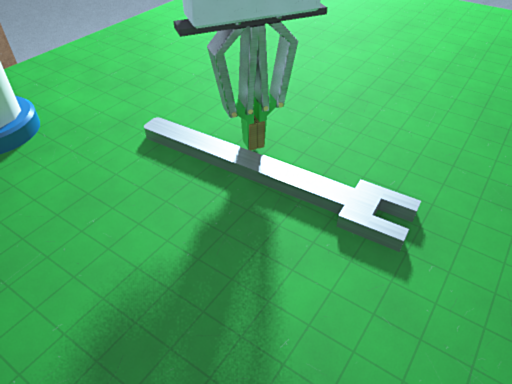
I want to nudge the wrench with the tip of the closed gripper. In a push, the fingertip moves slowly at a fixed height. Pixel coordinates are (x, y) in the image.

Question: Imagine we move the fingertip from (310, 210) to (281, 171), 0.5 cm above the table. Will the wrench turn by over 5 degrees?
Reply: Yes.
